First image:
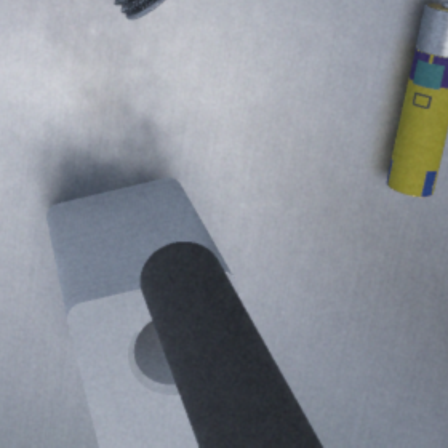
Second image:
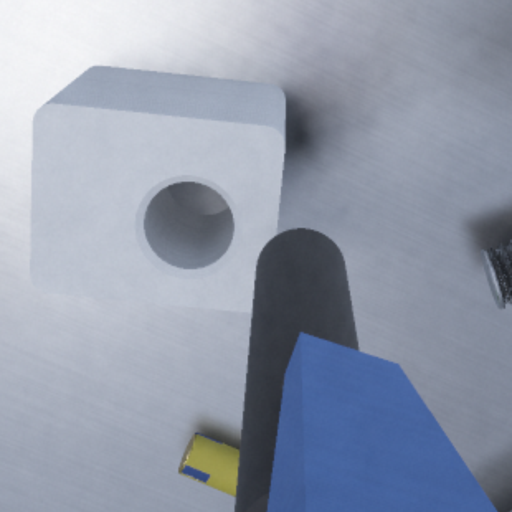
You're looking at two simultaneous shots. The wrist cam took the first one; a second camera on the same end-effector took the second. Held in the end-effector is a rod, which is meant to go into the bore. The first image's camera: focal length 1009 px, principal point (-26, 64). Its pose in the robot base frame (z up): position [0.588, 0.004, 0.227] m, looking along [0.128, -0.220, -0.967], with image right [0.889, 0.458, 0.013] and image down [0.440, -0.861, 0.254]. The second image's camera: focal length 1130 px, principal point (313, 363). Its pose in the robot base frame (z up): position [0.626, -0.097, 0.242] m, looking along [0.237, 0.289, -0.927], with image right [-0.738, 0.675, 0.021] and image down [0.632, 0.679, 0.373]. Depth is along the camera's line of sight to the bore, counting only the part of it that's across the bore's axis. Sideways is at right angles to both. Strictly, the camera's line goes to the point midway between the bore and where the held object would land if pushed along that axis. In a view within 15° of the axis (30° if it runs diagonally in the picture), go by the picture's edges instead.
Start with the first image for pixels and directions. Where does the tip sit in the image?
(181, 279)

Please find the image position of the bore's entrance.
(175, 353)

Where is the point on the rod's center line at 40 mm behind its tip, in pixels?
(239, 405)

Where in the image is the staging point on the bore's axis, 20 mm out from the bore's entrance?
(198, 412)

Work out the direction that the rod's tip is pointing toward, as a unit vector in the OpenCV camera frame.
[-0.01, -0.25, 0.97]

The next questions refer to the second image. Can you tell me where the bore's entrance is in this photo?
(188, 228)

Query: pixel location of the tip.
(300, 272)

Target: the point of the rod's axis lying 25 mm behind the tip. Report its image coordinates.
(302, 321)

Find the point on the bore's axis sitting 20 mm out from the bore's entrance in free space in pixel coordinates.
(178, 261)

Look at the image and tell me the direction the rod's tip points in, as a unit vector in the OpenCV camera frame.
[-0.02, -0.37, 0.93]

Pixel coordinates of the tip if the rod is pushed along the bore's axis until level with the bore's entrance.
(300, 257)

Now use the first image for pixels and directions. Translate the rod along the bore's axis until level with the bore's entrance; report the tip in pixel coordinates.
(172, 259)

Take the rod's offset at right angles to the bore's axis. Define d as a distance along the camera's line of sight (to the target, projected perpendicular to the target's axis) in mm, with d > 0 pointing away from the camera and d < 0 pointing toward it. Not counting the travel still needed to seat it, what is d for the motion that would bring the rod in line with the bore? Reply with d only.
19

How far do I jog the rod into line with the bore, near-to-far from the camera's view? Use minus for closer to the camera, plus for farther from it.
+19 mm

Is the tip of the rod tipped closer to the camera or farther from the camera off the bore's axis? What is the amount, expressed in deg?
0°
